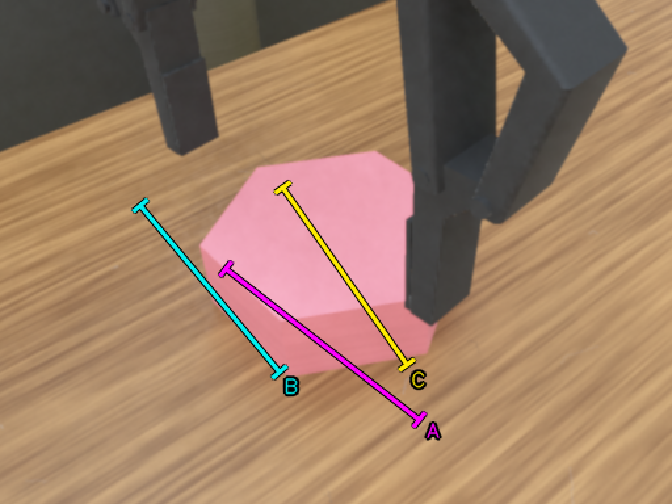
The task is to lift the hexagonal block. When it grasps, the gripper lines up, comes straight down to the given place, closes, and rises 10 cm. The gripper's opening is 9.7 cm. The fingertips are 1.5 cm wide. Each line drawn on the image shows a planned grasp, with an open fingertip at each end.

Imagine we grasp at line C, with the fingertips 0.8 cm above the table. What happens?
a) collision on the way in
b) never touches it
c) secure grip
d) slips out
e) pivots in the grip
c
